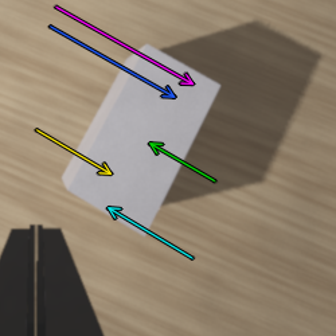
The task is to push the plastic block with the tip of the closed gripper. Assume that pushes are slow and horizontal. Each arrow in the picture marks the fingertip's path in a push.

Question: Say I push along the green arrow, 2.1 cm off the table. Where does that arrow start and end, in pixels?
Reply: From (214, 181) to (150, 143)

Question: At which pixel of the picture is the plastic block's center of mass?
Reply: (134, 135)

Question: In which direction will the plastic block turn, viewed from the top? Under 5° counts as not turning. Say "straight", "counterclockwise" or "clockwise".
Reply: straight
